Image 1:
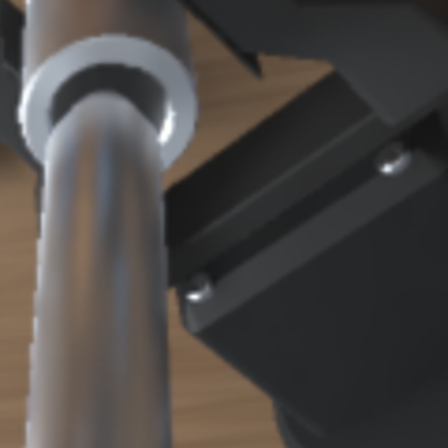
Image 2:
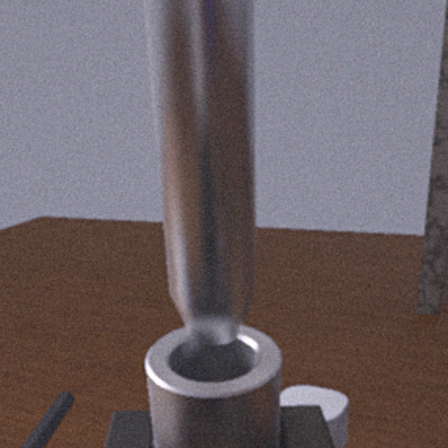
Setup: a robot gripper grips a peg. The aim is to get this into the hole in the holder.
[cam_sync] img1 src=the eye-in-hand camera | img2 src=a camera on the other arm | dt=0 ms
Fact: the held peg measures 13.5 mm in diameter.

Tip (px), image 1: (103, 119)
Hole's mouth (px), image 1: (109, 117)
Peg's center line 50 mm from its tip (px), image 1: (99, 380)
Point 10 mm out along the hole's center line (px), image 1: (111, 160)
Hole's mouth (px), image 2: (212, 355)
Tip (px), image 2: (214, 333)
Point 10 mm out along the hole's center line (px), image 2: (210, 300)
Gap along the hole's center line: 3.2 mm
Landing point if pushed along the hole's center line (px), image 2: (215, 349)
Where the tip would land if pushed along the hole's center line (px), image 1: (103, 105)

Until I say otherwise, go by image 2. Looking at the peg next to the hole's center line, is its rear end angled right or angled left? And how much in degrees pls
Left, 1 deg

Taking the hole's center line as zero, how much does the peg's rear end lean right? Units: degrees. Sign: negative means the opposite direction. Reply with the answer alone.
-1

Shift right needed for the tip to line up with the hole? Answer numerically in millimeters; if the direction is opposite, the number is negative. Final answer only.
-0.5

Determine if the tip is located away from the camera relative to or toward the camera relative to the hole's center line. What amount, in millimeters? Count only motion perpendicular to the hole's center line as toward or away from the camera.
Away, 1.7 mm
